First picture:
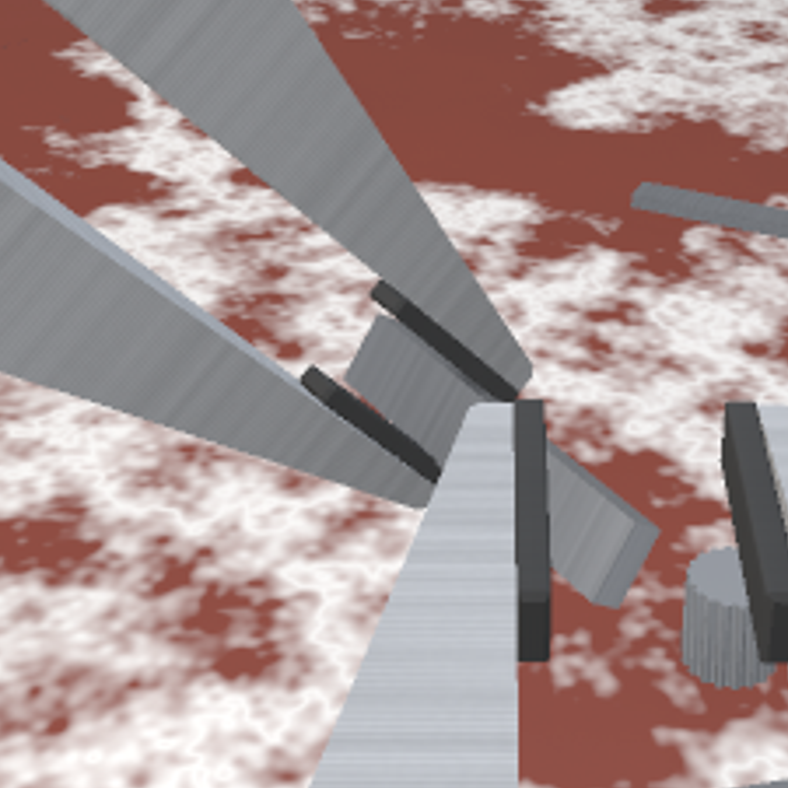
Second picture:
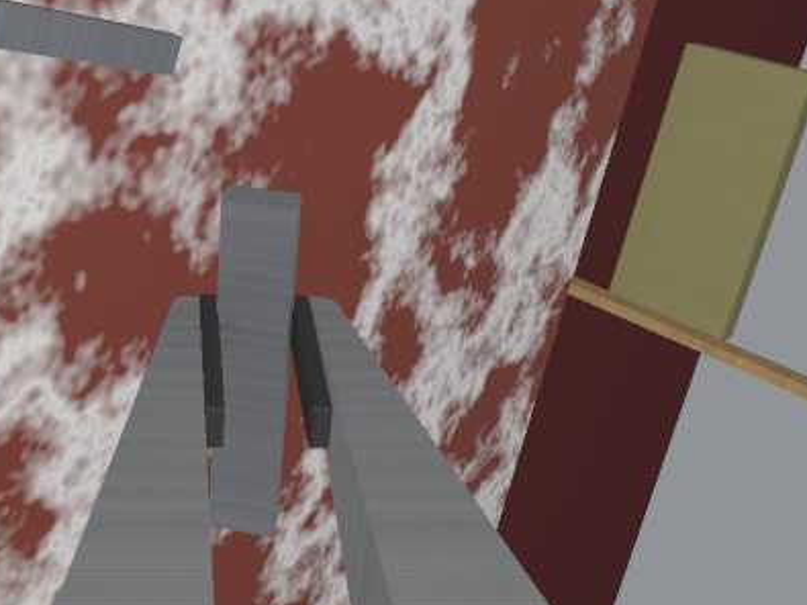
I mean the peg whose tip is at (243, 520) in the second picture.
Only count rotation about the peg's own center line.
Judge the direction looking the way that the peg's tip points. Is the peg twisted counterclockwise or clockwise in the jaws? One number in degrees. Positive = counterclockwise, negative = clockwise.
-14

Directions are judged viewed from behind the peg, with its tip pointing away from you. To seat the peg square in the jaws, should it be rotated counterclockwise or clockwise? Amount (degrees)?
counterclockwise, 14°

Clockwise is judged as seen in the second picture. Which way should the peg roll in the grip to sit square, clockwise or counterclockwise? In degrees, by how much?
counterclockwise, 14°
